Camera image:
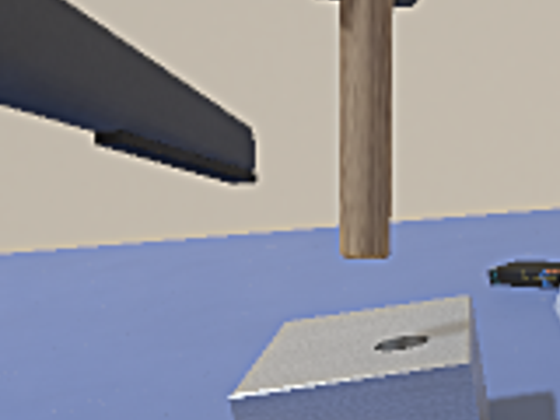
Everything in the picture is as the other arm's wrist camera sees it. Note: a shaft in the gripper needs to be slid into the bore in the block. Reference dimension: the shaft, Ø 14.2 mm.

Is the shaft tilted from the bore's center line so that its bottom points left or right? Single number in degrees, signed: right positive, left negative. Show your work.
Bottom at (365, 257)
50 mm back along its center line: (366, 73)
If it were straight, that would be at (332, 75)
The difference has a component of 33.7 px right
At about 3.73 px/mm, that's 33.7 / 3.73 = 9.0 mm
Its back end leans asin(9.0 / 50) = 10° that way, so its bottom points left
So: -10

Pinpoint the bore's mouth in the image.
(402, 343)

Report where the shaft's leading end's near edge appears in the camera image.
(365, 259)

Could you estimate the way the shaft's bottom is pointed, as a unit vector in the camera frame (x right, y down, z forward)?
[-0.03, 0.99, 0.16]

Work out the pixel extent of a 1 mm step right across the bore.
3.6

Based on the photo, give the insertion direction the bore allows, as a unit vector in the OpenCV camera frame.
[0.14, 0.96, 0.25]

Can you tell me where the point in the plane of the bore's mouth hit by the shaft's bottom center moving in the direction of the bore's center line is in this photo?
(380, 343)
